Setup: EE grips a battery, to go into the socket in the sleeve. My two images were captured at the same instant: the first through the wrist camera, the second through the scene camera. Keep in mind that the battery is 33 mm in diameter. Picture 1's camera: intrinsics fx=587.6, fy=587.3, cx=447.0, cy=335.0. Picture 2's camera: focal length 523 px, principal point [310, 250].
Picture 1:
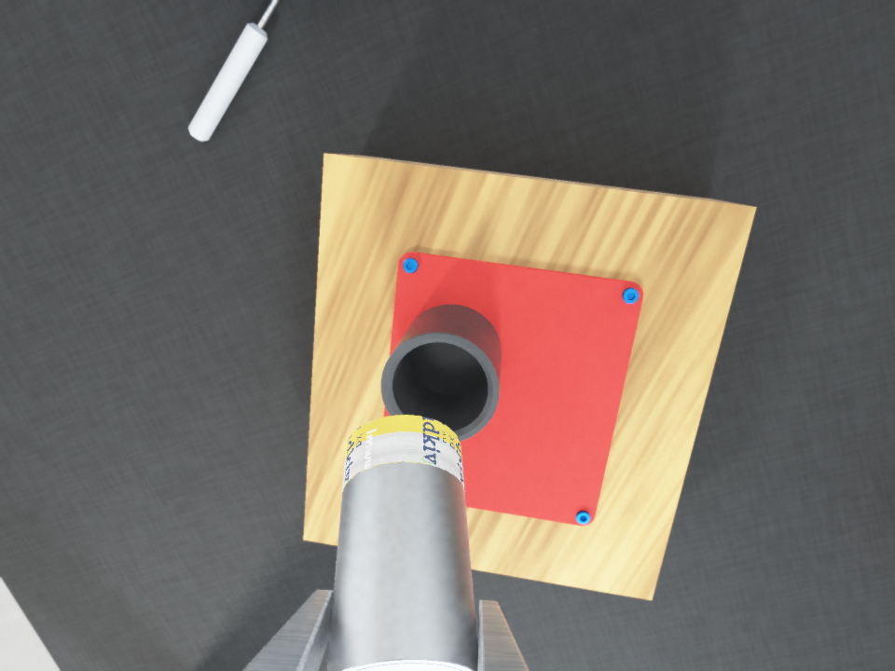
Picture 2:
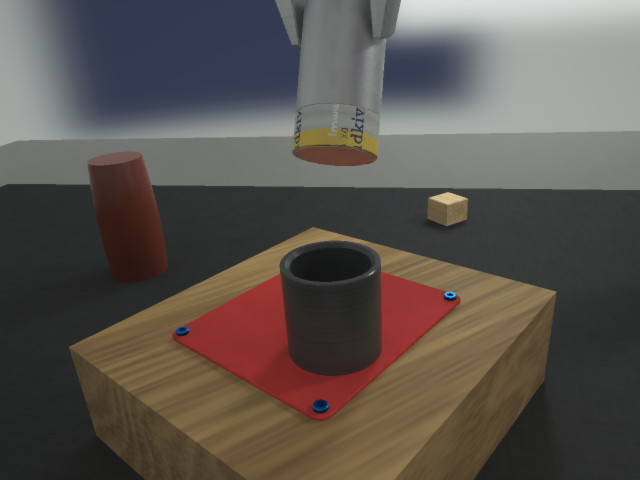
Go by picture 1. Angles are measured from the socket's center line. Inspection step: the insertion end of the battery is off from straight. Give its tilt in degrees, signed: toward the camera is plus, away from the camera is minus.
24°
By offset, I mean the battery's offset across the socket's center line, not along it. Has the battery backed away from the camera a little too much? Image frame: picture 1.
Yes
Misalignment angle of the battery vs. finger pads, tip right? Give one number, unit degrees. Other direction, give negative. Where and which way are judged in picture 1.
-7
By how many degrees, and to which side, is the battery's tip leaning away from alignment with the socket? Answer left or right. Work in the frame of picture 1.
17 degrees, left
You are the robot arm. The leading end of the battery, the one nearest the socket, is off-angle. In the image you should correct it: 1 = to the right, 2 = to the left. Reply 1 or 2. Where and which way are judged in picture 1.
1
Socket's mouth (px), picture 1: [439, 390]
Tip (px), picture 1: [403, 449]
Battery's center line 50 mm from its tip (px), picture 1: [403, 632]
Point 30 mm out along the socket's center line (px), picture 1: [427, 425]
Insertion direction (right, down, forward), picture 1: [0.11, -0.28, 0.95]
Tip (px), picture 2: [334, 156]
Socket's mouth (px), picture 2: [329, 260]
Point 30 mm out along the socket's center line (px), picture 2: [325, 193]
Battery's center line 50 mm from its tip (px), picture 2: [344, 31]
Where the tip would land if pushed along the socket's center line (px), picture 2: [340, 262]
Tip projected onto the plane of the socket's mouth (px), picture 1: [426, 391]
